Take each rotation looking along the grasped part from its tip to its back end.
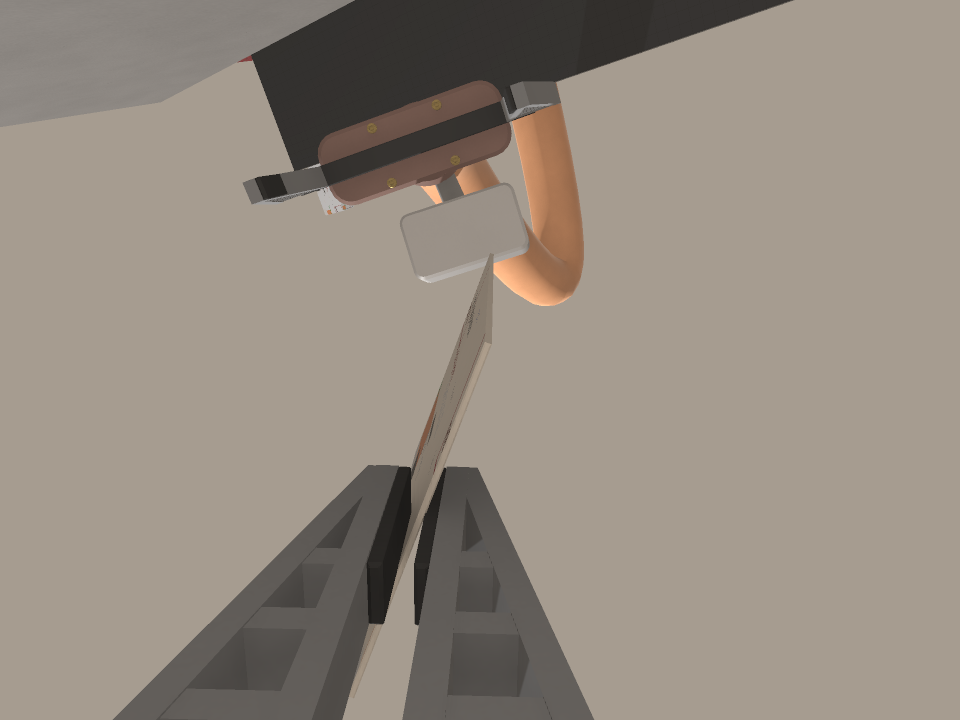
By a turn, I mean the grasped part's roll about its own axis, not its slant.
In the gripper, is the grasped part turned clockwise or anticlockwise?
Anticlockwise
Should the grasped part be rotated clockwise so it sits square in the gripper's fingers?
Yes
